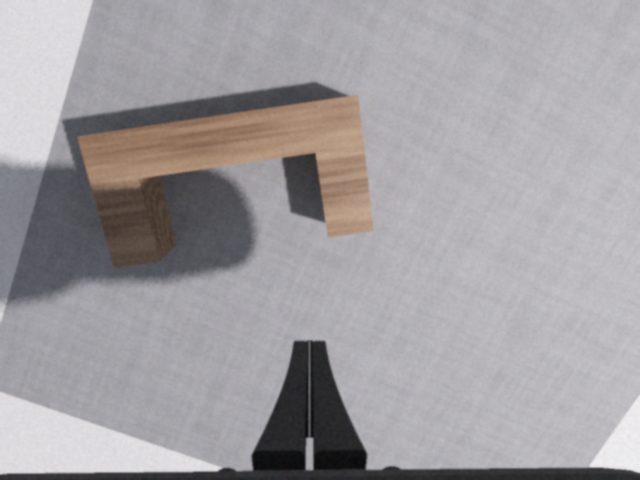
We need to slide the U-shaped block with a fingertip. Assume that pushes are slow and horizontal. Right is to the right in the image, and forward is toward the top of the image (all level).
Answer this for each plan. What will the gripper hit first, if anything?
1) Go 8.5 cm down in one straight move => Nothing
